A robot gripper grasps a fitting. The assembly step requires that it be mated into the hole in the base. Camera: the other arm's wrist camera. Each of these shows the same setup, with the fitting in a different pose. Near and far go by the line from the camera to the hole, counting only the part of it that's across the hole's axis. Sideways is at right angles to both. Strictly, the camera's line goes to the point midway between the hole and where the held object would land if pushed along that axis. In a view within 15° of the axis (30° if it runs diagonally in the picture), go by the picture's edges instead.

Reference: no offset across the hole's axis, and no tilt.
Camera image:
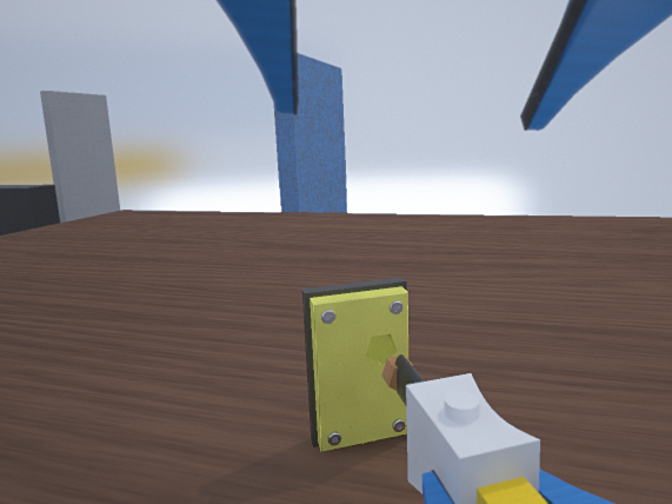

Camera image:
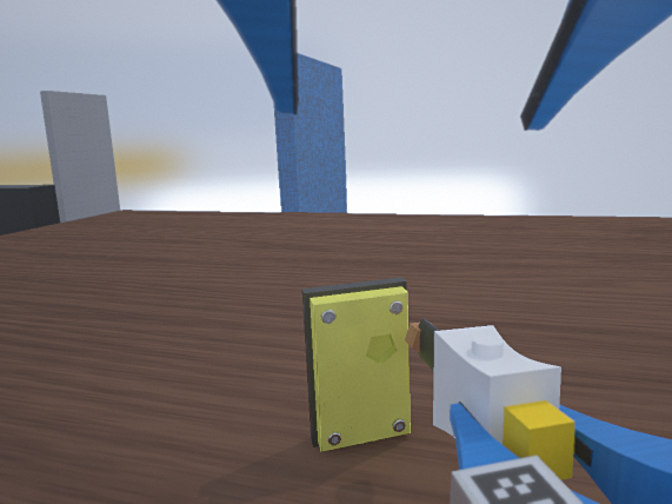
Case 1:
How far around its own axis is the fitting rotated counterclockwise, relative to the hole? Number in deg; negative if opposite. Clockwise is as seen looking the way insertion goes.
-2.8

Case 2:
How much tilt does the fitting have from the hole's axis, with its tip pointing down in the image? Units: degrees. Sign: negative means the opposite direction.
2.8

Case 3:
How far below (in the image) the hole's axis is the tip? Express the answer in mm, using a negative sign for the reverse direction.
-7.6

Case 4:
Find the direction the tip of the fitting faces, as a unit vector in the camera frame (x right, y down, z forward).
[-0.28, -0.11, 0.95]

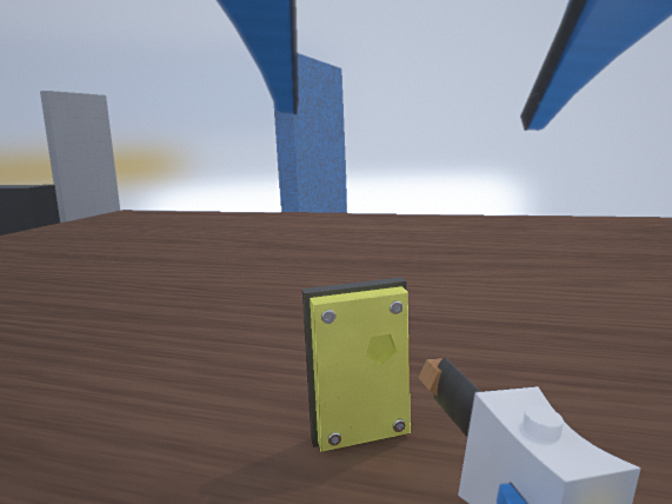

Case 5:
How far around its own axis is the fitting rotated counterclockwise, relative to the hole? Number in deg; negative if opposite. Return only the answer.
-8.0

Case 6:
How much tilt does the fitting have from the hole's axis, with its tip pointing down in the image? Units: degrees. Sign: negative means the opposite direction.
-2.9

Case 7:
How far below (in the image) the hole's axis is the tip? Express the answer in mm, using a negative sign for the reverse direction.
-3.7

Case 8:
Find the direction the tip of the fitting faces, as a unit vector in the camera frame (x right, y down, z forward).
[-0.34, -0.21, 0.92]

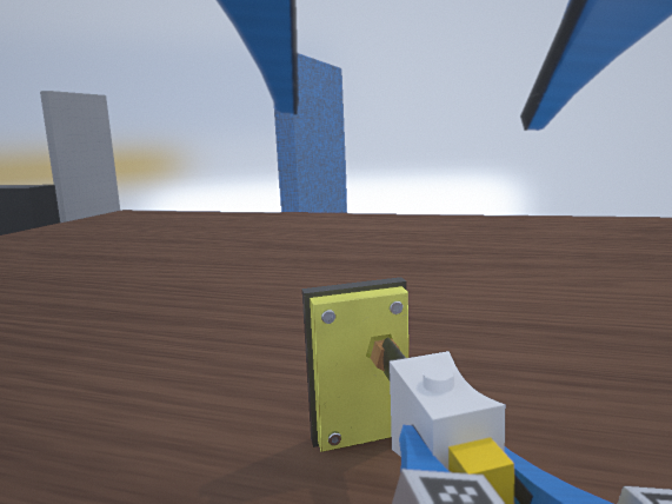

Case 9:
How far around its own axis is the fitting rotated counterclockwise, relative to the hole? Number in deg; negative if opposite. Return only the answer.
0.0

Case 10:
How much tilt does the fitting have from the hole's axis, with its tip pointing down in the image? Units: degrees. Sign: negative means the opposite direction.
0.0

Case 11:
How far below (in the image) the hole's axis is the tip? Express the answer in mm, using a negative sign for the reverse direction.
-0.1

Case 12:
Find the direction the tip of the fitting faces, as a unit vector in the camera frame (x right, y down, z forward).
[-0.28, -0.16, 0.95]

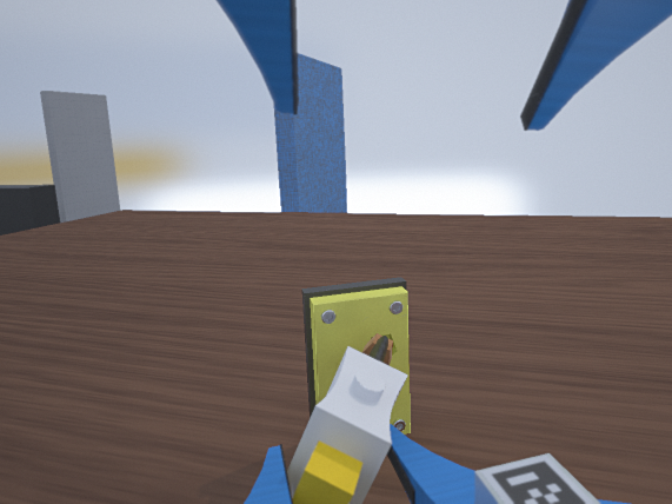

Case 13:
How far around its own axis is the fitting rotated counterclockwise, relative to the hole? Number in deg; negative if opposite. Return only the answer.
-24.4

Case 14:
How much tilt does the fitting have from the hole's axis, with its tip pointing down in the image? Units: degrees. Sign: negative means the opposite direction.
-1.2

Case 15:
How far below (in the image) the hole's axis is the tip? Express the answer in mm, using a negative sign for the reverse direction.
-3.1

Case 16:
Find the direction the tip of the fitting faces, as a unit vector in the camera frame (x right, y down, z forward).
[0.19, -0.19, 0.96]

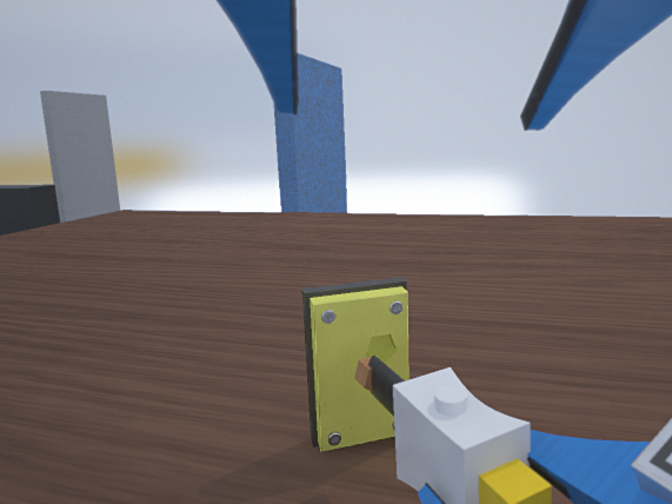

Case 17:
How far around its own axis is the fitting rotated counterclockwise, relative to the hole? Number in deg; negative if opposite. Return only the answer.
1.2

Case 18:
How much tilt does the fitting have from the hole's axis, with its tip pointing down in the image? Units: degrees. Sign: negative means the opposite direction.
0.2

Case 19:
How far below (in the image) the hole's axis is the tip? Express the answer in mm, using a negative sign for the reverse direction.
1.8

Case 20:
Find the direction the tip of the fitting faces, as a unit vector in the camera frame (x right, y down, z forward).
[-0.45, -0.15, 0.88]

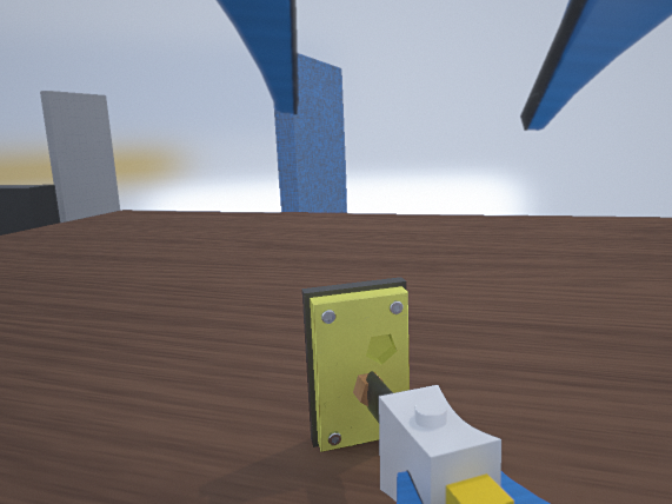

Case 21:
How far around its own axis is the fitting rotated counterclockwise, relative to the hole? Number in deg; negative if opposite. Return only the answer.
-2.0

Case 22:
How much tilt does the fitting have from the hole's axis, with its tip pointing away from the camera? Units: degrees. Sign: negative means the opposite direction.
0.1

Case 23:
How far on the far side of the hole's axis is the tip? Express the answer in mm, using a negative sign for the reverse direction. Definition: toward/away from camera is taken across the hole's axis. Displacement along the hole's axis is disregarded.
5.4

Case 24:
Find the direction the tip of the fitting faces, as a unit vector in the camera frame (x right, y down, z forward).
[-0.36, -0.11, 0.93]

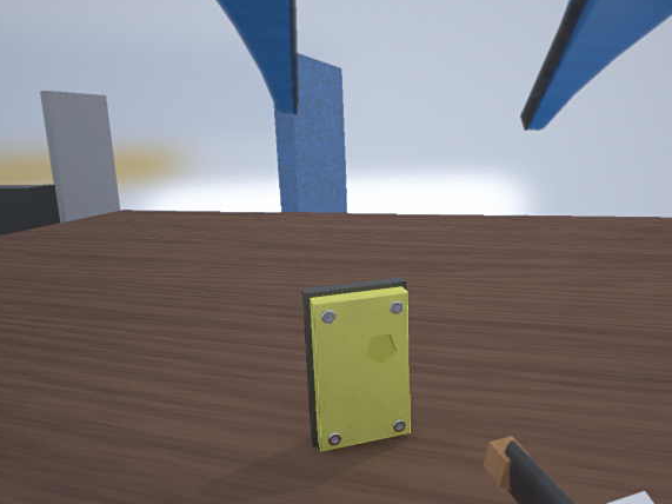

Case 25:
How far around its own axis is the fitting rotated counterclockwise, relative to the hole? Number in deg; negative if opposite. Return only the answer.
2.3

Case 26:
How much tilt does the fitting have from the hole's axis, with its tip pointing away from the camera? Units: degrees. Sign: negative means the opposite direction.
-0.3

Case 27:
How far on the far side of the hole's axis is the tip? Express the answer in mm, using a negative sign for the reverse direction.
10.9

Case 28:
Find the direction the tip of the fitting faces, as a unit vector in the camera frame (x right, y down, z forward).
[-0.29, -0.16, 0.94]
